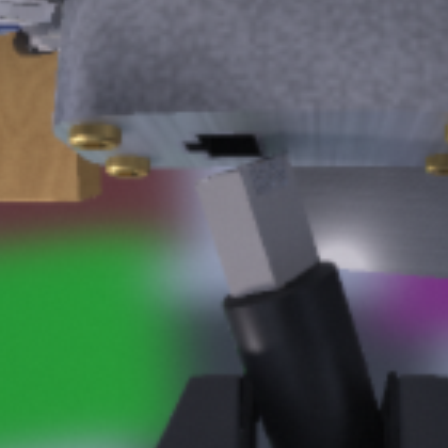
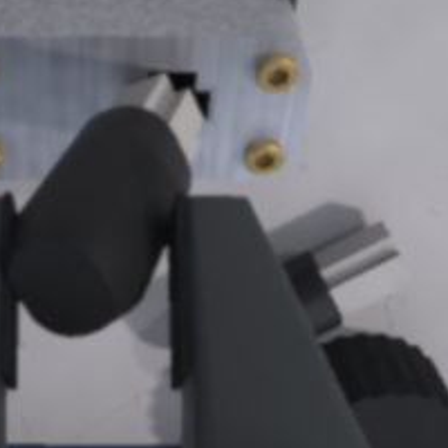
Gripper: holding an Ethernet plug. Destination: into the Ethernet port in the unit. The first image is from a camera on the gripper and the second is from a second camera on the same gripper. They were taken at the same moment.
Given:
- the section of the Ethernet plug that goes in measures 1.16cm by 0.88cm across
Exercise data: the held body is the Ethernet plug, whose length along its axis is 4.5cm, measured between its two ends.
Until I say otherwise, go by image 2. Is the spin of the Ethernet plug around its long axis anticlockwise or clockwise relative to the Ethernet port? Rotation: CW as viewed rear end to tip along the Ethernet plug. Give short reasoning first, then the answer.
Across its tip, its midline runs from (144, 79) to (178, 151)
Matched to the Ethernet port, that would run from (164, 77) to (158, 152)
So it's rolled about 30° anticlockwise
Answer: anticlockwise
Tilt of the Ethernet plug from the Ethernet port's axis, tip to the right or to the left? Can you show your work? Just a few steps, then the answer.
Tip at (161, 115)
30 mm back along its center line: (102, 219)
If it were straight, that would be at (175, 279)
The difference has a component of 66.2 px to the left
At about 8.71 px/mm, that's 66.2 / 8.71 = 7.6 mm
Its rear end leans asin(7.6 / 30) = 15° that way, so its tip points to the right
Answer: right
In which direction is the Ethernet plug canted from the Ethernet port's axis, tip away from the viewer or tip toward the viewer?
away
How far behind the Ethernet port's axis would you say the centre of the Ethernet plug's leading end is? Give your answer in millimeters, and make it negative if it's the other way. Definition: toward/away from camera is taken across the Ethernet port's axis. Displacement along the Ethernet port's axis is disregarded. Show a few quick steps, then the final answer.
Image 2: tip at (161, 115), Ethernet port at (170, 104)
Image 1: tip at (242, 165), Ethernet port at (230, 146)
Let g be the gap along the axis, d the offset away from image 2's camera, and s the offset to the right in image 2
s ≈ -1.4 mm
In image 2 it looks 1.4 mm out along the axis: 0.63 g + 0.78 d + 0.01 s = 1.4
In image 1 it looks 2.4 mm out along the axis: 0.97 g - 0.24 d + 0.06 s = 2.4
Solving: g = 2.5 mm, d = -0.2 mm
Answer: -0.2
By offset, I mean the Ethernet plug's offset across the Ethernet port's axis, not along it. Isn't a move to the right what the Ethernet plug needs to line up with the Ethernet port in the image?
Yes
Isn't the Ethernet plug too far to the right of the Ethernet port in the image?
No
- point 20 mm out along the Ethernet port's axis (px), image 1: (228, 308)
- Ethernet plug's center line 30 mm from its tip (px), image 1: (313, 388)
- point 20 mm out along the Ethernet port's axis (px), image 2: (180, 203)
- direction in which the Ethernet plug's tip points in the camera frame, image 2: [0.29, -0.40, 0.87]
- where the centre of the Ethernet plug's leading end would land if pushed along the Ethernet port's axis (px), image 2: (160, 104)
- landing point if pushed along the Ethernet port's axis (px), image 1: (242, 145)
